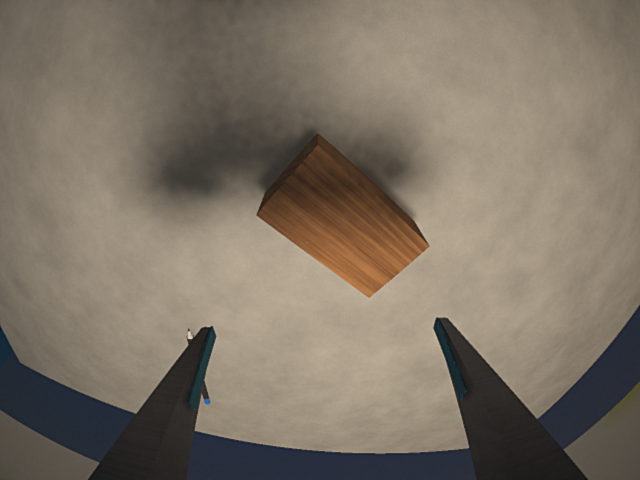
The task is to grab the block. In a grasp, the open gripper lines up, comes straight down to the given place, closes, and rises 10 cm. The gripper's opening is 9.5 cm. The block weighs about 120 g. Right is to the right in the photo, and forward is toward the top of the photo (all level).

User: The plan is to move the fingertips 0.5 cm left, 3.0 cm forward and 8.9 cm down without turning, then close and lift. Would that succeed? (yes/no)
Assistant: no
